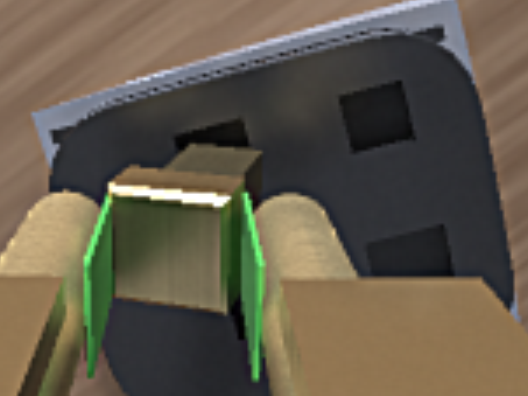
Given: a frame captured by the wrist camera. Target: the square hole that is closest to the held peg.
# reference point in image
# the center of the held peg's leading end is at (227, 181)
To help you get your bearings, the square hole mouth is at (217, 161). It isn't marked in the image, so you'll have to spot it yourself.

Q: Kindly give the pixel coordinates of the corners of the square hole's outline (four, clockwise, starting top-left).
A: (172, 136), (242, 117), (261, 186), (192, 203)
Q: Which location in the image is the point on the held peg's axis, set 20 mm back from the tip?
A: (195, 217)
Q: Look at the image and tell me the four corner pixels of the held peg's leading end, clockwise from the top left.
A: (196, 147), (259, 153), (257, 215), (196, 208)
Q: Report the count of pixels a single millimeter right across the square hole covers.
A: 5.2
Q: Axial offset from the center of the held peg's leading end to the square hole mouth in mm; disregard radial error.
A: Unclear from this far: about 0 to 13 mm. A closer look would settle it.
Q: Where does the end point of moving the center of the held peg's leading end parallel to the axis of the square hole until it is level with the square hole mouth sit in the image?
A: (228, 175)
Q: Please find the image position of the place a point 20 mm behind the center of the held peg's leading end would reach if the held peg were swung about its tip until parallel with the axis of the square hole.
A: (219, 213)
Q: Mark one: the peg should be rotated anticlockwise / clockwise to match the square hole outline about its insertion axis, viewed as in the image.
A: anticlockwise
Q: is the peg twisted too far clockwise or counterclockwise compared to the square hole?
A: clockwise
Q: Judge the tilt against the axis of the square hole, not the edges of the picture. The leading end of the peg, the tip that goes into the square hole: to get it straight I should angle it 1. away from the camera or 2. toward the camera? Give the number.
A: 1
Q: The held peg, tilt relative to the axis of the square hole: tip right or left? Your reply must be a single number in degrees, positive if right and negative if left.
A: 11
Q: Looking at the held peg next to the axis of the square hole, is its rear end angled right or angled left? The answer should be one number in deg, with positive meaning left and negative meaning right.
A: 11
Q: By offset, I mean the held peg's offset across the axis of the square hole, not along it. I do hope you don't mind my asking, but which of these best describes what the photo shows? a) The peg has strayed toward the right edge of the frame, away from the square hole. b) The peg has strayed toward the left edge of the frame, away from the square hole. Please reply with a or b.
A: a
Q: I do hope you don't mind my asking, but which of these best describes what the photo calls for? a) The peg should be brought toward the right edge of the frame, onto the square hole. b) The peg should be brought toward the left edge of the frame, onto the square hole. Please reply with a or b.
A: b
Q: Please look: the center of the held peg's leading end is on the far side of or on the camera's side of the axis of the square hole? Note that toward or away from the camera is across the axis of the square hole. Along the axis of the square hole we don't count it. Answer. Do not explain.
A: Far side
